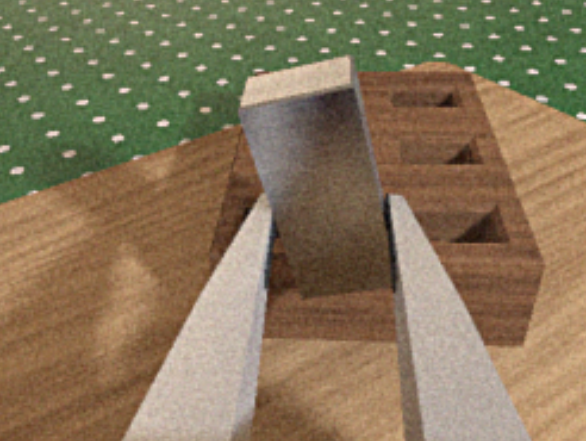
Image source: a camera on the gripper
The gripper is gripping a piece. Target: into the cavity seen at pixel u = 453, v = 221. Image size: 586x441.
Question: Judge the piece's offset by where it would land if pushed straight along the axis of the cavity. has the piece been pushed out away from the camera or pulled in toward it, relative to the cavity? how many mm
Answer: pulled in toward the camera, 35.3 mm
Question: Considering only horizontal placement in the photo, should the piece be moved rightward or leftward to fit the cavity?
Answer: It should be moved rightward.
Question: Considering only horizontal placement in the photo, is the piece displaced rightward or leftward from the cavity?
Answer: It's displaced leftward.
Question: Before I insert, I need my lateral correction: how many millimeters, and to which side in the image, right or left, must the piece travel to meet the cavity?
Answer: 27.3 mm, right
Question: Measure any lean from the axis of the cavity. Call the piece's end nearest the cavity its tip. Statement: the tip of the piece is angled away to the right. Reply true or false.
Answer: true
